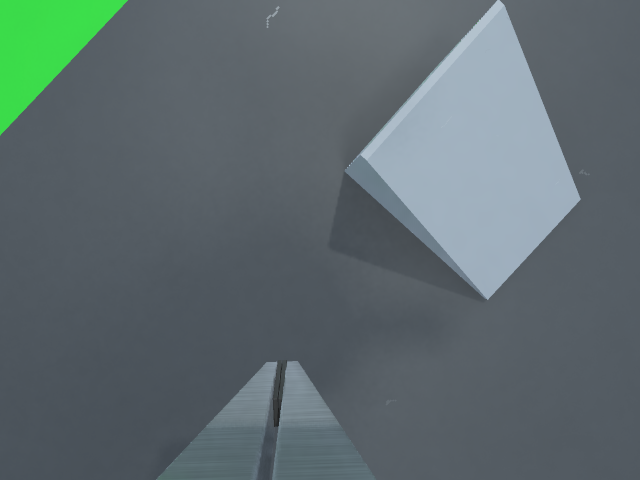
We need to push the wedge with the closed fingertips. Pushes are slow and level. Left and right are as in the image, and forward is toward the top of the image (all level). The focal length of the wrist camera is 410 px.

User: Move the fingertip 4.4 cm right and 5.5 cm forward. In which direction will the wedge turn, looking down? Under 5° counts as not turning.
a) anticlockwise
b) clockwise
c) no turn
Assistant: c
